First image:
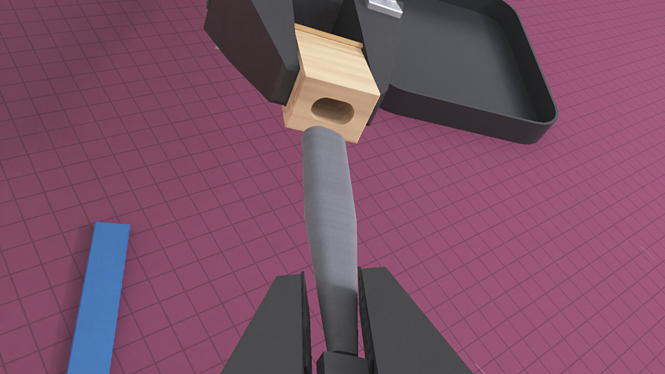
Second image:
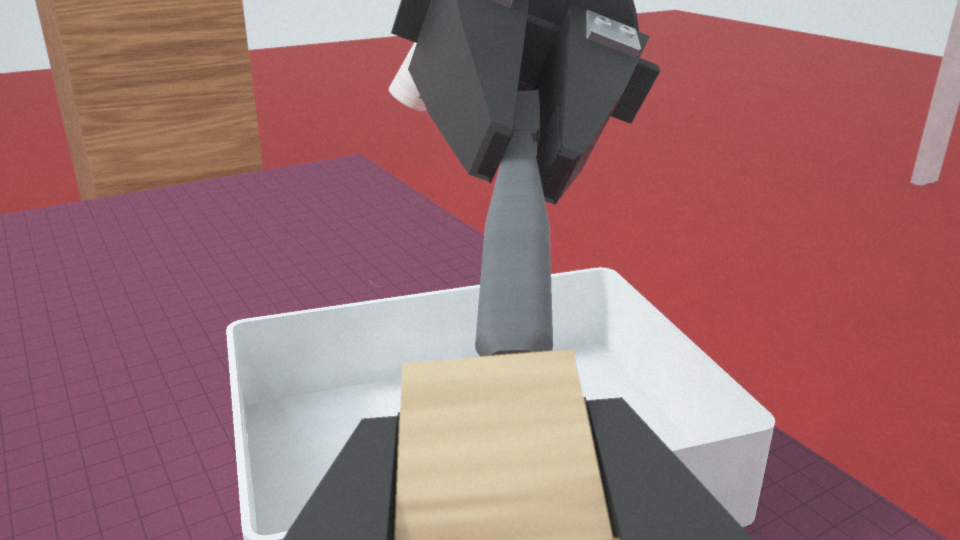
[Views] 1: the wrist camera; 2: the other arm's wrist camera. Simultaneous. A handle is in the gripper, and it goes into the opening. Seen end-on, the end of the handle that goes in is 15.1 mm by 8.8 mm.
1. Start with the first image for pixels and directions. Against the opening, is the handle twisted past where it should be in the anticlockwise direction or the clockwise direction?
clockwise
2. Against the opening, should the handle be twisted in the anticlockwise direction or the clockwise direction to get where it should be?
anticlockwise
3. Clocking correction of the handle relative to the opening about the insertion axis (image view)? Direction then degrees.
CCW 2 deg
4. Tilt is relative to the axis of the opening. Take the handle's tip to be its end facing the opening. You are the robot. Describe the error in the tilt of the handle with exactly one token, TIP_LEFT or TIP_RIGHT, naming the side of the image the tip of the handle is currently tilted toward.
TIP_RIGHT
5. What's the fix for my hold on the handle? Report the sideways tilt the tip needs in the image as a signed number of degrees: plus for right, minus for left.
-5°
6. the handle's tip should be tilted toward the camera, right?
yes
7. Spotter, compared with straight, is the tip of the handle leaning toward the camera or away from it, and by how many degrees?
Away from the camera, 3°
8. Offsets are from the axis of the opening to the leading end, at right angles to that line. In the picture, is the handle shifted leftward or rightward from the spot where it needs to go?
It's shifted leftward.
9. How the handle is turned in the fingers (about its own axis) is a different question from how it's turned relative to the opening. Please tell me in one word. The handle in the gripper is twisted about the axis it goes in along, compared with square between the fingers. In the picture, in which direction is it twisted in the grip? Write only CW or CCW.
CW
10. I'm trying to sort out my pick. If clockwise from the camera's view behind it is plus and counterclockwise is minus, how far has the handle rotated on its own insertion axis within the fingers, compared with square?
26°
